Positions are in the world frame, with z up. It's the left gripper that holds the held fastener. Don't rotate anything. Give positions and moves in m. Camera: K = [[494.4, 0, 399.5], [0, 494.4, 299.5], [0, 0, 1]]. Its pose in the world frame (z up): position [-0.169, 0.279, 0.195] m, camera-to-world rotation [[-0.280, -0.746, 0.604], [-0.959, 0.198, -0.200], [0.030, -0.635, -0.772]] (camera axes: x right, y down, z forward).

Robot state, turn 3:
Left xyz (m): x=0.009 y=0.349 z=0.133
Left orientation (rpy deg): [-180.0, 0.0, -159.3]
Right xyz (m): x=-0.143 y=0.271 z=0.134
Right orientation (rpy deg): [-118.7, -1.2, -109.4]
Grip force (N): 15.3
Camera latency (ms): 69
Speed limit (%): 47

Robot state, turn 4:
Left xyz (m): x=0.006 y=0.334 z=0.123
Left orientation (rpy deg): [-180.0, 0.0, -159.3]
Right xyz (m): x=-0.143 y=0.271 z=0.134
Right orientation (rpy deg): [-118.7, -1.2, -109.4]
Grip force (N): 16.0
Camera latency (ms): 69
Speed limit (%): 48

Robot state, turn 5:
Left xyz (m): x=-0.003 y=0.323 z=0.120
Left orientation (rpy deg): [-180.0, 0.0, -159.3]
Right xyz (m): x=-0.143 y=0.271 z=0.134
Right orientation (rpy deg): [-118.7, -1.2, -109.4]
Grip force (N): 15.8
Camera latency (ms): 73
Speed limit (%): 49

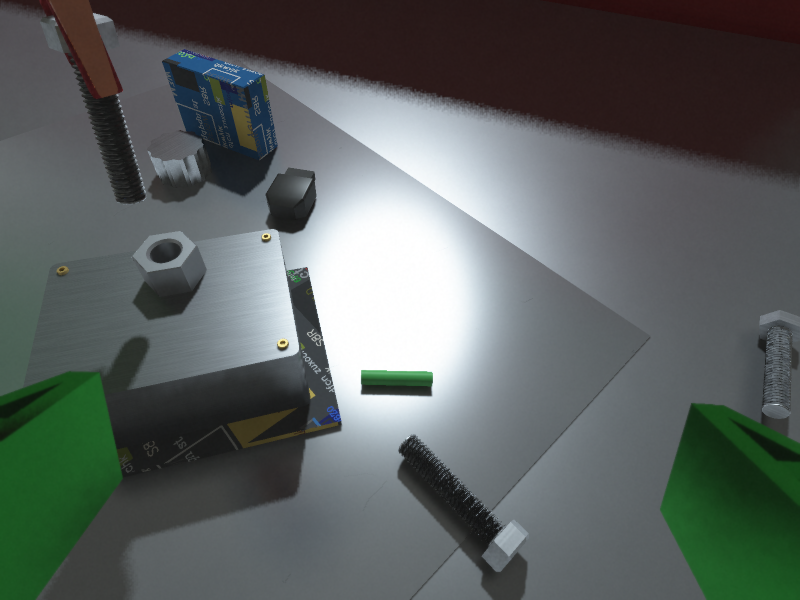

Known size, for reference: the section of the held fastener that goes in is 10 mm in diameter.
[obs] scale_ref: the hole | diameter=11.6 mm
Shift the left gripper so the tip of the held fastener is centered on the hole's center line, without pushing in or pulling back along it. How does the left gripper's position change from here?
x=0.001 y=-0.002 z=0.000
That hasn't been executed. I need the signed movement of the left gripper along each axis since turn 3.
x=-0.012 y=-0.026 z=-0.013
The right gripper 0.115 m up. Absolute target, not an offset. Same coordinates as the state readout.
x=-0.143 y=0.271 z=0.249
